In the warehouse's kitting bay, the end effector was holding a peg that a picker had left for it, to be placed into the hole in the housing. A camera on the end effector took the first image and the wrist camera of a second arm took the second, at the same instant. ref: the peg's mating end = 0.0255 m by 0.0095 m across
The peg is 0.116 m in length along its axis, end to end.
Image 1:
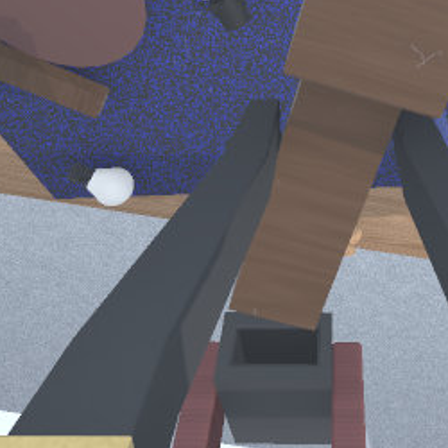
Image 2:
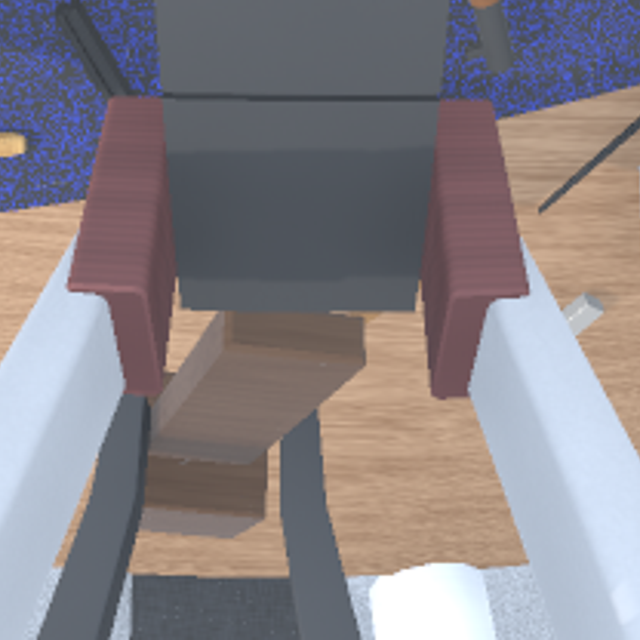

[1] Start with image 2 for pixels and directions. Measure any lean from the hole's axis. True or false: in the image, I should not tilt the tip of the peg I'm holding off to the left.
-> False

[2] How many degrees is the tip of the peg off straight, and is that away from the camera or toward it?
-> 19°, toward the camera

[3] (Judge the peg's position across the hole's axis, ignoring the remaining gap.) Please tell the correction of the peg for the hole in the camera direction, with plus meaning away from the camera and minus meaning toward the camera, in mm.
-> -2.3 mm
